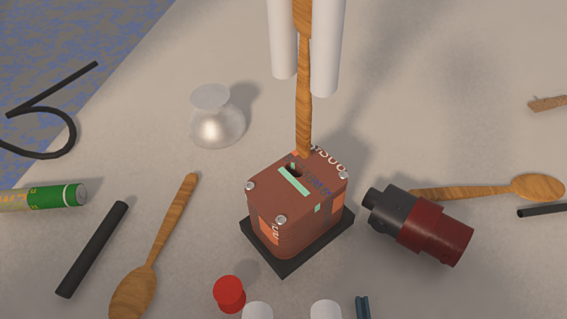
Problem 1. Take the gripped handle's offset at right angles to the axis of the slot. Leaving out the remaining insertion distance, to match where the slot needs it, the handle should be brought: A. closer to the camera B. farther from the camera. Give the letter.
A
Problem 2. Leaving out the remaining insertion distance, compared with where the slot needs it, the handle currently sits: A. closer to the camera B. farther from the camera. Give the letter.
B
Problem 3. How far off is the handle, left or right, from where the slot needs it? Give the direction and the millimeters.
5.9 mm right
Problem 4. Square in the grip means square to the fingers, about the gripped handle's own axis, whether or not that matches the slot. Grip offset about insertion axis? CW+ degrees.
+16.0°
